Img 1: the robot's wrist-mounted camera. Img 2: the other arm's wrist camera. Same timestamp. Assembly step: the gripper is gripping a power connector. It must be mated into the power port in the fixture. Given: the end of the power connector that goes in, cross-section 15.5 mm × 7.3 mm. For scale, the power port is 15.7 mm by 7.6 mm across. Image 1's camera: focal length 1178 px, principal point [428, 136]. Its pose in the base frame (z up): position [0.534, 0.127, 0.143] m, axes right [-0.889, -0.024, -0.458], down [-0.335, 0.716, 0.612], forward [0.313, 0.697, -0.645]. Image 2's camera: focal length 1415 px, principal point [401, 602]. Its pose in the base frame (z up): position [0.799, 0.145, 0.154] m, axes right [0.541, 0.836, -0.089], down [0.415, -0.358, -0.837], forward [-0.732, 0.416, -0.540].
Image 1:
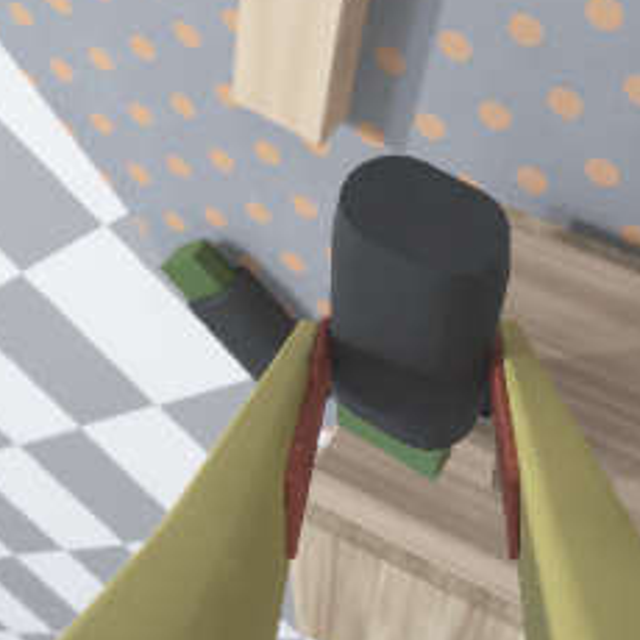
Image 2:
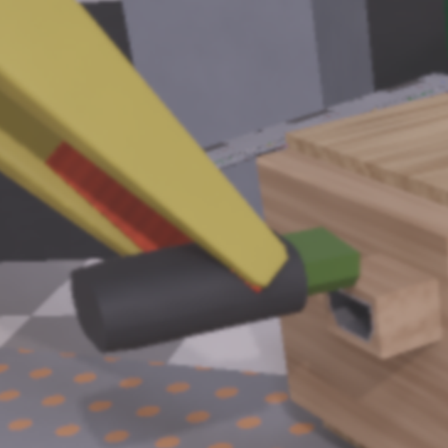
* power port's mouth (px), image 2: [351, 314]
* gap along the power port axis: 1 mm
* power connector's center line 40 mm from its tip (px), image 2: [137, 300]
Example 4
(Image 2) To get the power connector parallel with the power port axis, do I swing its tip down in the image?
no
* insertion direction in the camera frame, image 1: [-0.02, 0.72, 0.70]
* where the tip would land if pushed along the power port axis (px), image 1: [398, 438]
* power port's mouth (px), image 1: [450, 377]
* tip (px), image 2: [342, 257]
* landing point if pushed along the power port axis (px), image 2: [349, 255]
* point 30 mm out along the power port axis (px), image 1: [459, 240]
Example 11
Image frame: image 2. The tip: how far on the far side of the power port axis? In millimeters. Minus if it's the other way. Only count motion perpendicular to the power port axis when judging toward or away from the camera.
-6
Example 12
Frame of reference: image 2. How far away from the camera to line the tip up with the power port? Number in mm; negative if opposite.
6
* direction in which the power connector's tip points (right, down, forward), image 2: [0.88, -0.28, 0.38]
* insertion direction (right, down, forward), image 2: [0.84, -0.36, 0.42]
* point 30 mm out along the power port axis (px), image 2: [211, 358]
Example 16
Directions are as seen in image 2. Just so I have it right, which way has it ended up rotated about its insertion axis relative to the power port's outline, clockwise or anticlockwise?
Clockwise
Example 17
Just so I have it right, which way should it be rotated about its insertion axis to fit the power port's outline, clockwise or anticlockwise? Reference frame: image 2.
Anticlockwise
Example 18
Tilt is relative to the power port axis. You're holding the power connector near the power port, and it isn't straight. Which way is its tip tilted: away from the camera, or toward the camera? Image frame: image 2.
toward
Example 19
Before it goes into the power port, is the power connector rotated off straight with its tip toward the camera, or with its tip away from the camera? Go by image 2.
It's rotated with its tip toward the camera.
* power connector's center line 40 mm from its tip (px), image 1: [418, 263]
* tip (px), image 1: [398, 432]
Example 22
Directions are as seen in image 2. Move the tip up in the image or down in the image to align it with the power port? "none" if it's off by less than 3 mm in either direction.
down
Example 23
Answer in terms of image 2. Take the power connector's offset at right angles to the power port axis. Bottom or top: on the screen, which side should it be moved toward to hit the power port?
bottom
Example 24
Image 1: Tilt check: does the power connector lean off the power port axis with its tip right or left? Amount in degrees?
left, 3.0 deg
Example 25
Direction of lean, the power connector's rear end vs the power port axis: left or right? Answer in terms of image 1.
right
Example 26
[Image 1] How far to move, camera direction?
10 mm away from the camera.
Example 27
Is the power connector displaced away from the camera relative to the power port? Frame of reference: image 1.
No
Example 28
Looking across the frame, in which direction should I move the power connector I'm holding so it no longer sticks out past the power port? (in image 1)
To the right.
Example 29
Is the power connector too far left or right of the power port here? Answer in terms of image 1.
left
